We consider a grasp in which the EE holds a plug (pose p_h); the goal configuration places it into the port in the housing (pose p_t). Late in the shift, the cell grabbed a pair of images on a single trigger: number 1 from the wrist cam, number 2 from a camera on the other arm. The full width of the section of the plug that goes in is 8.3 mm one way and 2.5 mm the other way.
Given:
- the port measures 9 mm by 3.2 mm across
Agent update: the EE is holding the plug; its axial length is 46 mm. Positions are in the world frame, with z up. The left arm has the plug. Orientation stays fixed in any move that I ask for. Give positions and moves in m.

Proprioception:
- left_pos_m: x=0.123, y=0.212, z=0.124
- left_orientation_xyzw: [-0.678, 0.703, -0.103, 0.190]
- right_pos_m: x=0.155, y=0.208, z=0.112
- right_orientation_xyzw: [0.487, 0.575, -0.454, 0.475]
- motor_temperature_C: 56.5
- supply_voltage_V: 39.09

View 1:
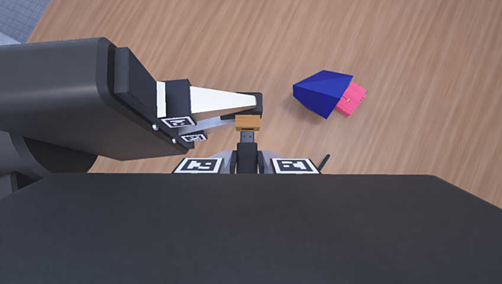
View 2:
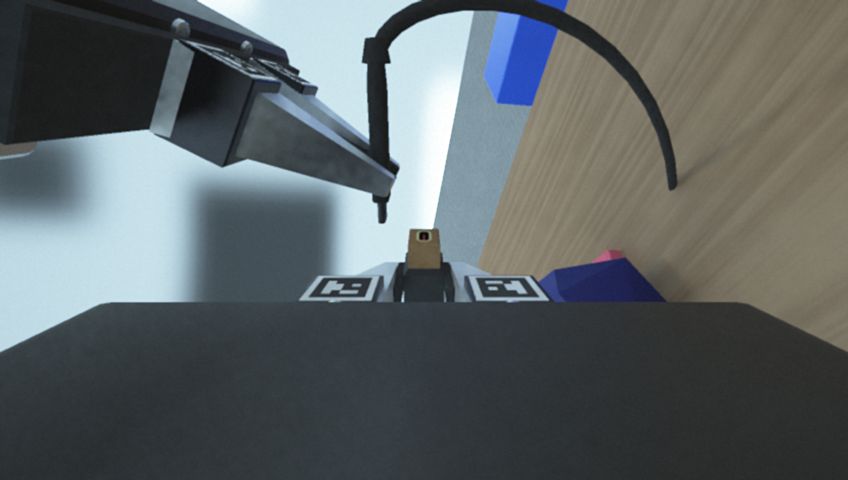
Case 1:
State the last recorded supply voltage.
39.09 V

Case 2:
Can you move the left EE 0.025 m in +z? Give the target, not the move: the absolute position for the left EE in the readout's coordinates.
x=0.123, y=0.212, z=0.149
